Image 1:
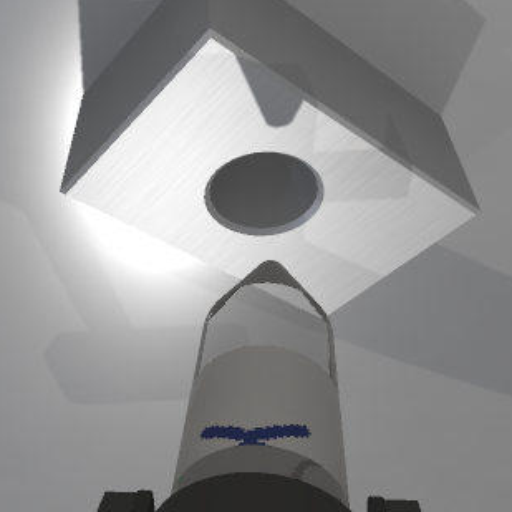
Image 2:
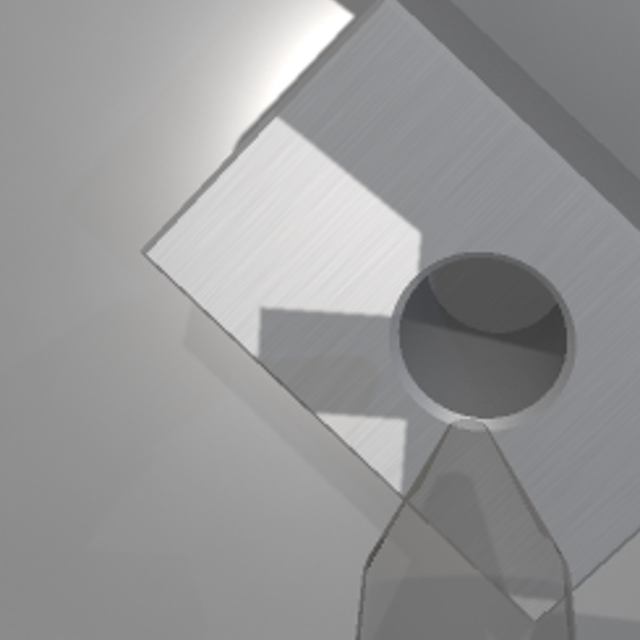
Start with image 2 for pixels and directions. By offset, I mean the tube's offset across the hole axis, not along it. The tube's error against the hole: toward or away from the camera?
Away
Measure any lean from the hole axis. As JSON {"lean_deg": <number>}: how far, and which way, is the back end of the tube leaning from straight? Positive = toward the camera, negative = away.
{"lean_deg": -18}
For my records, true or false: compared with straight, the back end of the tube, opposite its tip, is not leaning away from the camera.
False
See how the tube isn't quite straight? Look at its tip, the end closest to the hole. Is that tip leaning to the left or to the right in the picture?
Left
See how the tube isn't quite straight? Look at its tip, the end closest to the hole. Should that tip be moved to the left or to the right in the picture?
Right
